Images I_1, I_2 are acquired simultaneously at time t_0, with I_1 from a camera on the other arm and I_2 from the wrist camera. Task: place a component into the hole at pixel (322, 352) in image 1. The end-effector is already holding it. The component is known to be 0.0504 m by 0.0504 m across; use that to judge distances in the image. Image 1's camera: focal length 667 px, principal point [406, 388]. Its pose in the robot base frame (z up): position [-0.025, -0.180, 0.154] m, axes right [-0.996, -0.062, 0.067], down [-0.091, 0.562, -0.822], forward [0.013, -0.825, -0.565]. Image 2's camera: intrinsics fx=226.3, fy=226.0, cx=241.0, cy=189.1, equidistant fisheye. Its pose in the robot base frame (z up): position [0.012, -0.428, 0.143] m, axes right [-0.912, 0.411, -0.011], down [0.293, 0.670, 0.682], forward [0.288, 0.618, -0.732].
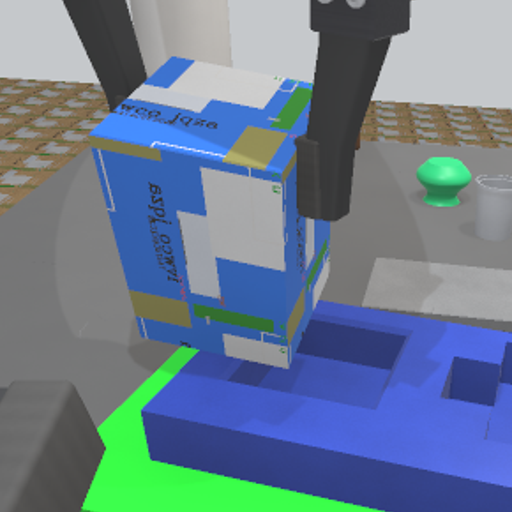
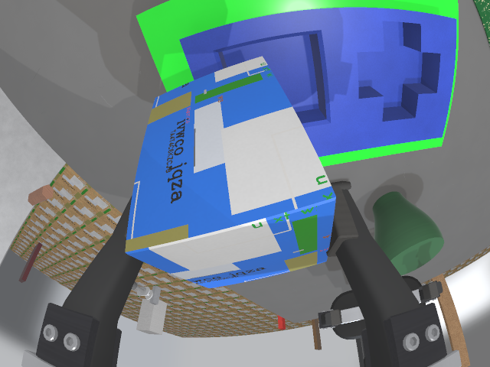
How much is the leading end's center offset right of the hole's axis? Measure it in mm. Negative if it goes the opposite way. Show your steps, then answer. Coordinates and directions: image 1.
Leading end at [241, 305], hole at [322, 352]
Gap along the axis ≈ 16.2 mm
Pushed straight in, it lands at [244, 344]
Its miss has a component of 78.1 px left
Scale that way ≈ 2.76 px/mm
Offset = 78.1 / 2.76 = 28.3 mm
Answer: -28.3
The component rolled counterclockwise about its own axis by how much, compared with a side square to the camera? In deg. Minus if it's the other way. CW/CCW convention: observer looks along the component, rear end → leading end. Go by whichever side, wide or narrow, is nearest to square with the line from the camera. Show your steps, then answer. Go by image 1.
Across its leading end, its midline runs from [173, 290] to [310, 319]
Square to the camera, that would run from [166, 310] to [312, 300]
So it's rolled about 24° clockwise
Answer: -24
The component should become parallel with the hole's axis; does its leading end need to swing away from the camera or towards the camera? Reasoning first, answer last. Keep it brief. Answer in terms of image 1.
If it were straight, the component would be seen about 62° from end-on
It's seen about 48° from end-on
Its rear end leans 62 - 48 = 14° towards the camera, so its leading end points away from the camera
Answer: Towards
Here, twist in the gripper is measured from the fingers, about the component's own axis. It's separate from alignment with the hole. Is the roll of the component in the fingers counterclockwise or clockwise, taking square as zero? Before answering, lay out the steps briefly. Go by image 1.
Across its leading end, its midline runs from [173, 290] to [310, 319]
Square in the fingers, that would run from [184, 278] to [300, 333]
So it's rolled about 18° counterclockwise
Answer: Counterclockwise
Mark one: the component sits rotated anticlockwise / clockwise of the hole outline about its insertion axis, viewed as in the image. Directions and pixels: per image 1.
anticlockwise
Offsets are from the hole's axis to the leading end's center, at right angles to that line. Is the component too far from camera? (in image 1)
Yes
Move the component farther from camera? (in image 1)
No
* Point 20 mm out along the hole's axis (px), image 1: [322, 304]
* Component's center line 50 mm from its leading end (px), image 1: [228, 179]
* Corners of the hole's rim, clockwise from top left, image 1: [283, 309], [407, 331], [371, 405], [225, 377]
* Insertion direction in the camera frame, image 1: [-0.07, 0.82, 0.57]
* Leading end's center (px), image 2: [226, 117]
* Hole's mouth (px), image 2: [278, 87]
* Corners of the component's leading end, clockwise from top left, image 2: [155, 97], [262, 55], [283, 136], [201, 163]
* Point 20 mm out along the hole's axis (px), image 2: [283, 99]
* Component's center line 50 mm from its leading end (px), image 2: [239, 202]
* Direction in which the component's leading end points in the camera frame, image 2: [-0.14, -0.80, 0.58]
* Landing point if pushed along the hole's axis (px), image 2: [228, 105]
